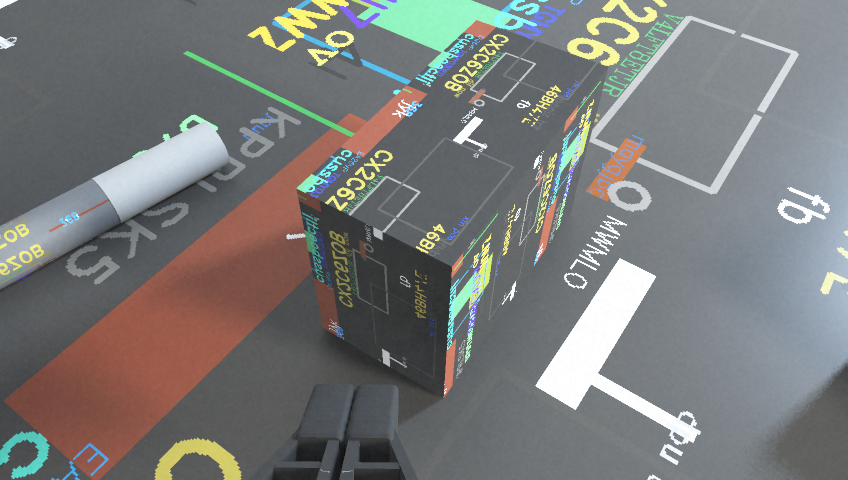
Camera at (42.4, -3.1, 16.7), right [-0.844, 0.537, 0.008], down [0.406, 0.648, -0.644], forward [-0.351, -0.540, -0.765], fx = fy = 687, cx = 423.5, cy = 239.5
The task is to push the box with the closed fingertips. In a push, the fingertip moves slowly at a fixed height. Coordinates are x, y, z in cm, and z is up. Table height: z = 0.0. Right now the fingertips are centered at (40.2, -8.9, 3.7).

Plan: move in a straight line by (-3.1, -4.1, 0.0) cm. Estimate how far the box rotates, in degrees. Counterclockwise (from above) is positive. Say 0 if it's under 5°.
-8

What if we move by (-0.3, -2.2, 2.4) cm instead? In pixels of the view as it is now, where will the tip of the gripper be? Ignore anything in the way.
(308, 273)

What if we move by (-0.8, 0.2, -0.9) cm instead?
(398, 430)

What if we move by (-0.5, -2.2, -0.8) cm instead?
(332, 353)

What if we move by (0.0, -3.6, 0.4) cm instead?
(278, 289)
